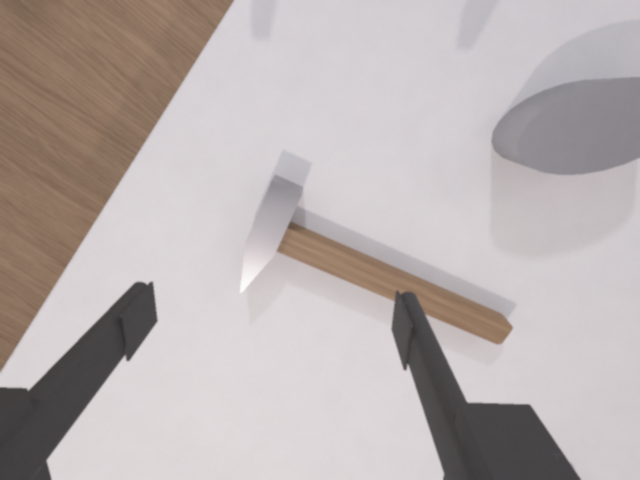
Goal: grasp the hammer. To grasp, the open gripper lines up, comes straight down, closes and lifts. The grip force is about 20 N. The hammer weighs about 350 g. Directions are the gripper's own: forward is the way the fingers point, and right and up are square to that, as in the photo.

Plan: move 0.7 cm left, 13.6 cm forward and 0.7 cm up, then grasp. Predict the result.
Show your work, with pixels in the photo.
Open fingertips: (216, 204) and (354, 209)
Their height above the table: 0.8 cm
Way in: clear.
The fingers overlap it by 1.6 cm from their tips.
Width at the pads: 3.3 cm
Once gripped, the pads press on it head-on.
Weight: about 350 g
Center of mass: (286, 235), 2.2 cm horizontally from the middle of where it's gripped
The pads can hold that.
Answer: It's held firmly, and lifts cleanly.

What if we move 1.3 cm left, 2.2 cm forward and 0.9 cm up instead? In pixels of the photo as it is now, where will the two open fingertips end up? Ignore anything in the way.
(143, 262) and (359, 270)

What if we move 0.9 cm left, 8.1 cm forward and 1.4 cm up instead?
(190, 216) and (358, 222)

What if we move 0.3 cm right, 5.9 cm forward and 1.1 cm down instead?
(202, 268) and (378, 275)
